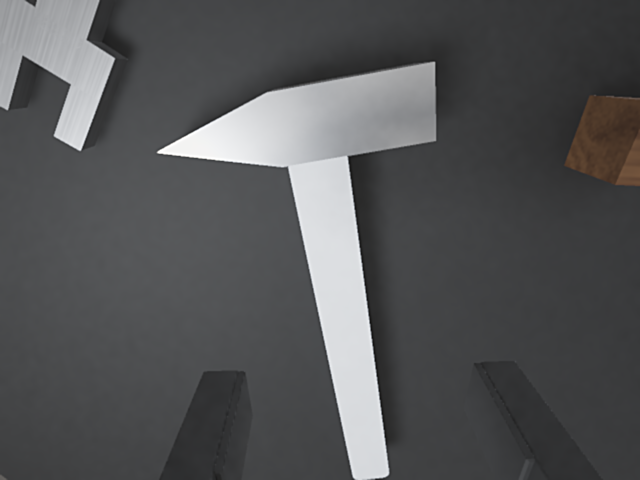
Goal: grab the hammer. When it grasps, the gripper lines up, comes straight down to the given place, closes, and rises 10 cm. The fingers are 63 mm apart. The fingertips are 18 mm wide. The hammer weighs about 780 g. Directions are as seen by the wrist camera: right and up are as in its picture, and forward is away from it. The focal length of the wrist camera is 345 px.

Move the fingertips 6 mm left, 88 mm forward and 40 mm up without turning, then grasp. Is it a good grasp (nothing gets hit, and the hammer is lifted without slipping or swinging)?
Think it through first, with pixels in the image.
Open fingertips: (271, 247) and (387, 243)
Their height above the table: 15 mm
Way in: clear.
The fingers overlap it by 8 mm from their tips.
Width at the pads: 29 mm
Once gripped, the pads press on it about 5° from head-on.
Weight: about 780 g
Center of mass: (324, 156), 48 mm horizontally from the middle of where it's gripped
That's more twist than the pads can resist.
Answer: No
